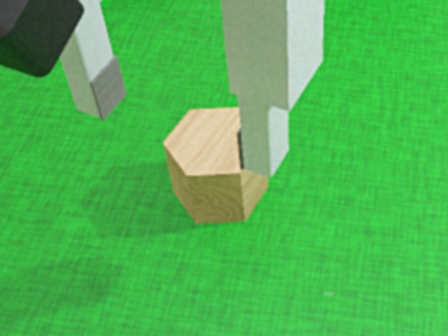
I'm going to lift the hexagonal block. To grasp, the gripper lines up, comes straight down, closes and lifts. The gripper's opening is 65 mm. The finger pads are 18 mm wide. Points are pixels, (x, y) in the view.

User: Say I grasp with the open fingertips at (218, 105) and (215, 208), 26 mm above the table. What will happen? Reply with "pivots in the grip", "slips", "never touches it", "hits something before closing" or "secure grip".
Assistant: secure grip
